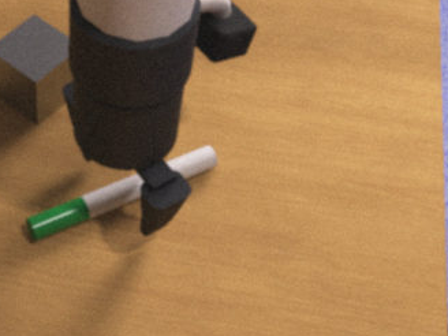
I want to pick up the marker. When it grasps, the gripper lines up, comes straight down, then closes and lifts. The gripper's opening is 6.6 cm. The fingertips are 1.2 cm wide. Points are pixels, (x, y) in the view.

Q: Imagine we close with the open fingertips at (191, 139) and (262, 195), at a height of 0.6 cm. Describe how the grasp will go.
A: A finger catches its edge, and pushes it aside.
